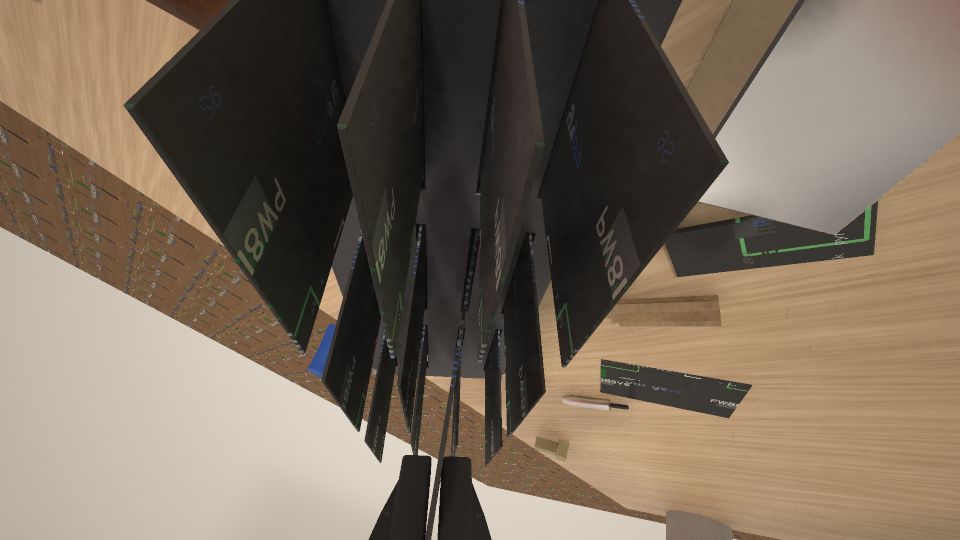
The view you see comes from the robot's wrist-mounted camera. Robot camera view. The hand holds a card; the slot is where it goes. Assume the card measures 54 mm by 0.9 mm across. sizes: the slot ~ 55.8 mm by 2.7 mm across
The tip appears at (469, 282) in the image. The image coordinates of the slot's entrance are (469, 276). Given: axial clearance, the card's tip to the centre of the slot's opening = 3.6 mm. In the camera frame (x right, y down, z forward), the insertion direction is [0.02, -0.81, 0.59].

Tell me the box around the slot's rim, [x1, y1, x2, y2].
[461, 228, 480, 312]

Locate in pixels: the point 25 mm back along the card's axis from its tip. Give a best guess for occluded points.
(460, 340)

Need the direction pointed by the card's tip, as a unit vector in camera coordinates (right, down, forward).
[0.11, -0.74, 0.66]

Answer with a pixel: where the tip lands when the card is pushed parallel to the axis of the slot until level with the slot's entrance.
(469, 274)

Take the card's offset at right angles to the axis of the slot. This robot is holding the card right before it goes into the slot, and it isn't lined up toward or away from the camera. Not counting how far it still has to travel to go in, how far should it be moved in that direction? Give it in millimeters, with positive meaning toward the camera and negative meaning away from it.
-1 mm

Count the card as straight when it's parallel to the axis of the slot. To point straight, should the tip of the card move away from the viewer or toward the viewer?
toward

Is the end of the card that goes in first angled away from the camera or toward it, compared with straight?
away

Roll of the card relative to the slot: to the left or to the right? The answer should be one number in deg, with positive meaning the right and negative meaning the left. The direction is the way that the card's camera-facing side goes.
0

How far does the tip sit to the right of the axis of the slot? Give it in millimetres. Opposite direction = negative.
0
